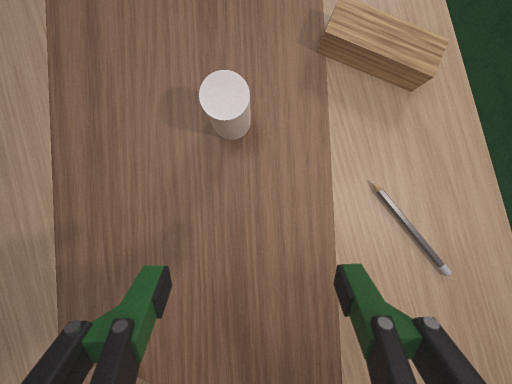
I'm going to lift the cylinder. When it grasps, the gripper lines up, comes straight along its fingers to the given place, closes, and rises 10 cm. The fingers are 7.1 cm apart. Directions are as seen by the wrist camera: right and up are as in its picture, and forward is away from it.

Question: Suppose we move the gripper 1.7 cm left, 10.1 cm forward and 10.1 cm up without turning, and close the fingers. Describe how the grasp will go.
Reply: It's held firmly, and lifts cleanly.

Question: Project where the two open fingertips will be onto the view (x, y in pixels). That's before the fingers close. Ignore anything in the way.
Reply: (189, 110) and (277, 110)
